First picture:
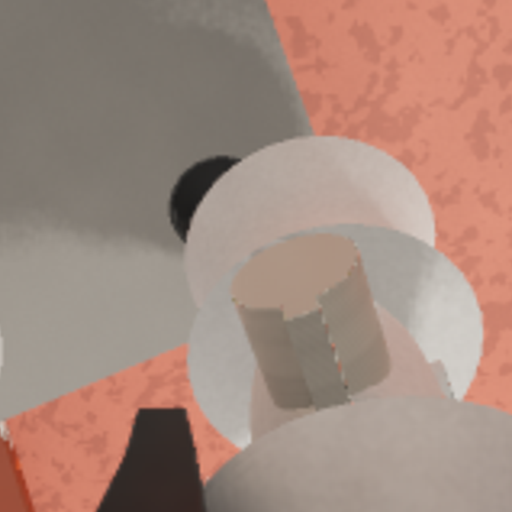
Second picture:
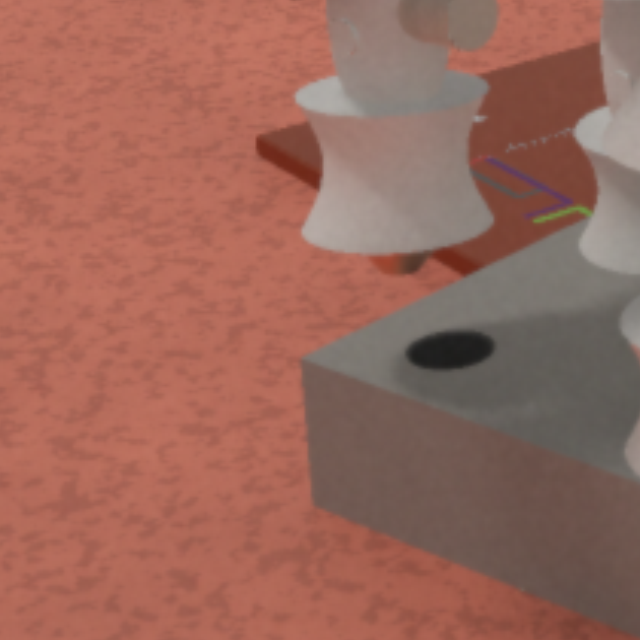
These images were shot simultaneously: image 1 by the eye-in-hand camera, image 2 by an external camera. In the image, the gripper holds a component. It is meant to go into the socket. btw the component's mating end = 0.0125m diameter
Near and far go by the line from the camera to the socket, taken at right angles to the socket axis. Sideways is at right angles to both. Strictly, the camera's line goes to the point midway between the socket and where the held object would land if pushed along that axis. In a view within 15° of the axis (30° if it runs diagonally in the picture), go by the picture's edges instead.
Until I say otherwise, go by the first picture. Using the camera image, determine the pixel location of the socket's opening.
(219, 206)
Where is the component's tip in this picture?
(301, 228)
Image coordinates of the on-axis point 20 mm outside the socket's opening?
(235, 261)
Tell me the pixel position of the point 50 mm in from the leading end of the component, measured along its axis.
(366, 500)
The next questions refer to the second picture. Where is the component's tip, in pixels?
(400, 269)
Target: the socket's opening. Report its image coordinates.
(450, 349)
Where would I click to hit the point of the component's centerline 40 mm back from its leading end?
(389, 20)
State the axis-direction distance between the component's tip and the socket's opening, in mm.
17.5 mm
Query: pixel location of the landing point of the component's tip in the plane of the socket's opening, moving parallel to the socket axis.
(407, 369)
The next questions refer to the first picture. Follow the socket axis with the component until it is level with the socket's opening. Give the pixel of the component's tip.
(279, 183)
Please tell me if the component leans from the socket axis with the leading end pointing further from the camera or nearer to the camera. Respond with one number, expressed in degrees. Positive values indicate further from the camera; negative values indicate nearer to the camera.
-4
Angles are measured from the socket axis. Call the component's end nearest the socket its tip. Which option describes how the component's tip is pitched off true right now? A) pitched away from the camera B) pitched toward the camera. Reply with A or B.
B
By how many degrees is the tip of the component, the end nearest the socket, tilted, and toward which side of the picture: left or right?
5° to the right
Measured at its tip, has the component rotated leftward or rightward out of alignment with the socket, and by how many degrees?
Rightward, 5°
